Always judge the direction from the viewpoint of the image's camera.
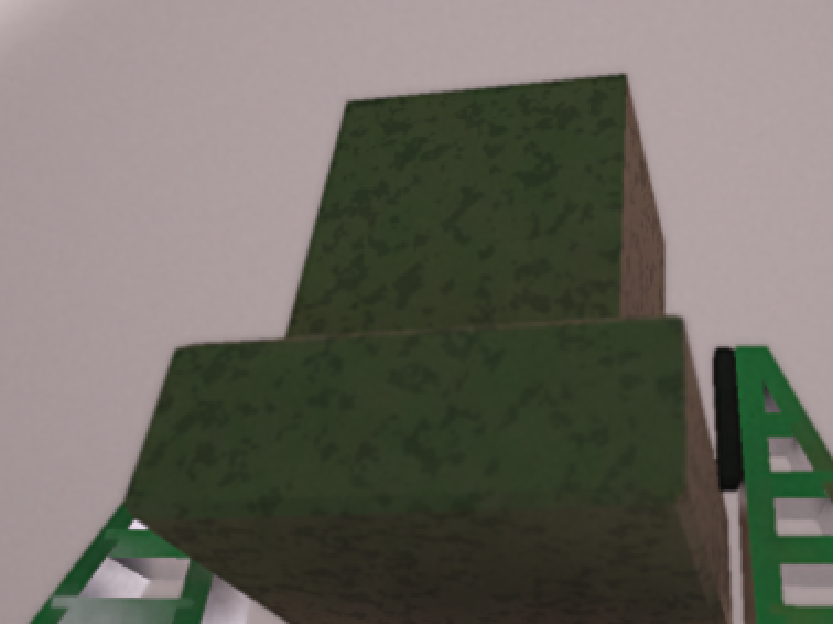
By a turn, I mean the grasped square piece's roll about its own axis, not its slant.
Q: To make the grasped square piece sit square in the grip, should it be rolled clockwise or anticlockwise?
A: clockwise
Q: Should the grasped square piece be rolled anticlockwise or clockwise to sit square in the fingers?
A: clockwise
